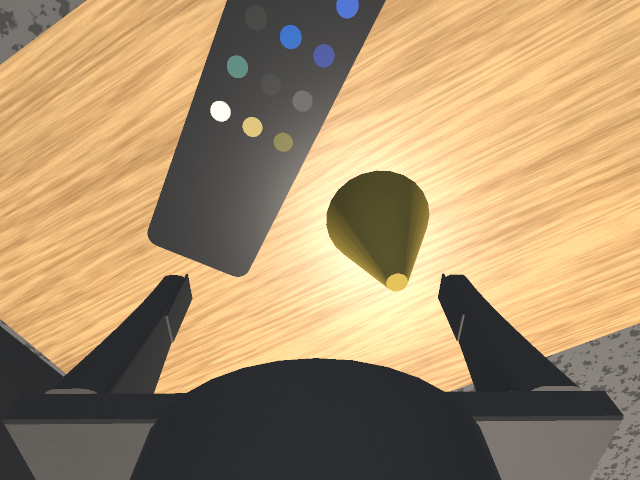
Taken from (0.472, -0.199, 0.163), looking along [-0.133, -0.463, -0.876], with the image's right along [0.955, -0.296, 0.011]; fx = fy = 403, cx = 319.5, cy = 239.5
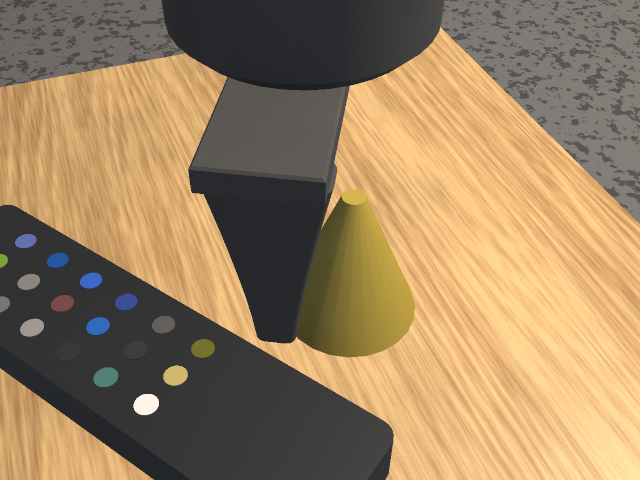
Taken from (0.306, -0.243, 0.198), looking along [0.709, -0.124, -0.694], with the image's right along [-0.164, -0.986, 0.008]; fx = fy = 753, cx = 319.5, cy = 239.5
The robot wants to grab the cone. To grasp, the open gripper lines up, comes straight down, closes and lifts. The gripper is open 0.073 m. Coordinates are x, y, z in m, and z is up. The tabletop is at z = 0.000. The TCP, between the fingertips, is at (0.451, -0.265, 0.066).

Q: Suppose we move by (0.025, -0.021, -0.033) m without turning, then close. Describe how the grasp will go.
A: It's held firmly, and lifts cleanly.

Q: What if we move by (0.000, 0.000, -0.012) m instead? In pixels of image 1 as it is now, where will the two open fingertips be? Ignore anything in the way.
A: (201, 263) and (429, 263)

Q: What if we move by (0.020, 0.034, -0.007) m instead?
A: (211, 149) and (489, 150)

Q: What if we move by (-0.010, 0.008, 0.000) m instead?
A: (146, 274) and (400, 274)

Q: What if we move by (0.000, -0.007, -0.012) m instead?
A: (210, 281) and (433, 281)
